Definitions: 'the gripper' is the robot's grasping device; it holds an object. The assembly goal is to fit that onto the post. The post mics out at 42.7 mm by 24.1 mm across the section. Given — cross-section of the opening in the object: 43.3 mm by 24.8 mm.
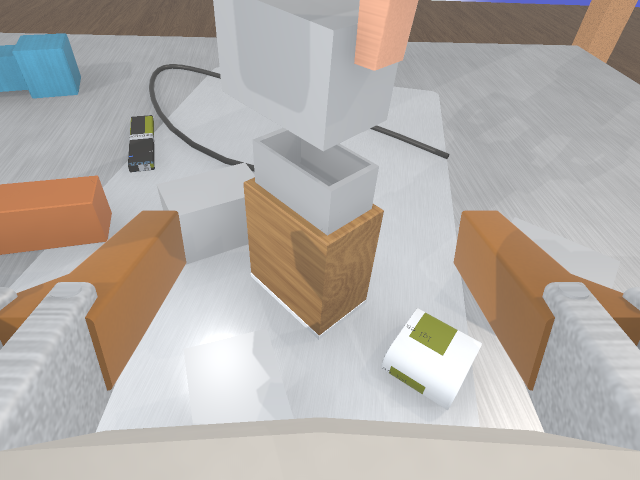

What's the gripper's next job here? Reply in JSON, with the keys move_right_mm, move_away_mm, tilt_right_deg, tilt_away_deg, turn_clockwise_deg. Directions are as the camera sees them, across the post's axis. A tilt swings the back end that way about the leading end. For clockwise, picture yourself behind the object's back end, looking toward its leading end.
{"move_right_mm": 4.6, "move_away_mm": 4.5, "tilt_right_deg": -1, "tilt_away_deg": 1, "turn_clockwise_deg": 2}
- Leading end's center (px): [302, 106]
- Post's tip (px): [314, 152]
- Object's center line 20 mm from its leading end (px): [305, 42]
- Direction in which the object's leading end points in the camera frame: [-0.07, 0.72, 0.69]
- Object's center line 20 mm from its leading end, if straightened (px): [304, 41]
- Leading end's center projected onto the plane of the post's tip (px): [301, 158]
